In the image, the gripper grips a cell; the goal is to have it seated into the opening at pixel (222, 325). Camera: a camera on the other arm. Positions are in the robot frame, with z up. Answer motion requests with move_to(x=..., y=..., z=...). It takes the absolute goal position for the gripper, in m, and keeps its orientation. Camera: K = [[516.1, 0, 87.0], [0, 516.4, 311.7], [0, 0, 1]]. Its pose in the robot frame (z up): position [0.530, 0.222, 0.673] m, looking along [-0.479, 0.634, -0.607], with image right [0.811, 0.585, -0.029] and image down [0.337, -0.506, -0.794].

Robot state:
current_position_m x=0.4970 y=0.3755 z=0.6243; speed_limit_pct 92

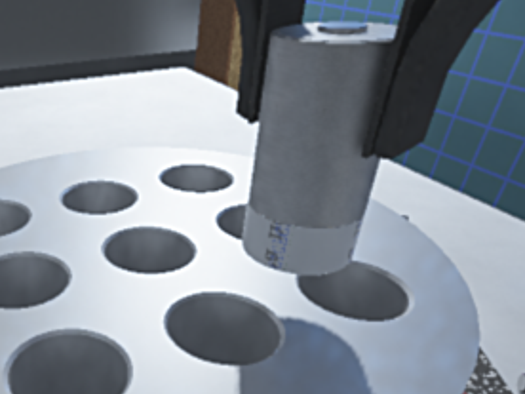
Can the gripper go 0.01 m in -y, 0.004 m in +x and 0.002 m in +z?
move_to(x=0.5010, y=0.3655, z=0.6263)
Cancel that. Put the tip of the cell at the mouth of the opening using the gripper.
move_to(x=0.4870, y=0.3484, z=0.6069)
